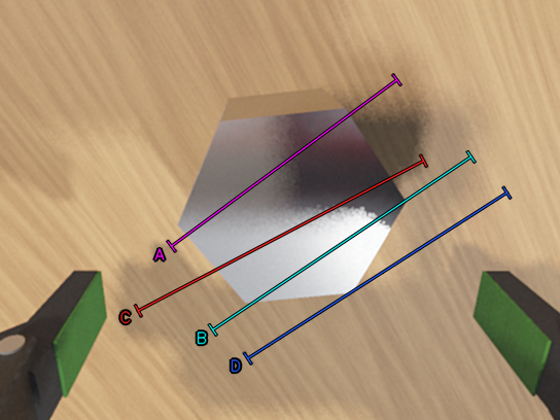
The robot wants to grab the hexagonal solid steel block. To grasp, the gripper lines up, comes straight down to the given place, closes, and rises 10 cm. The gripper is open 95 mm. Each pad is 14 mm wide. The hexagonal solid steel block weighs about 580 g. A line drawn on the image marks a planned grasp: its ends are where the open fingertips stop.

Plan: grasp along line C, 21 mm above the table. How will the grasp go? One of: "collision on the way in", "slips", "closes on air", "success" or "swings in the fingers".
success
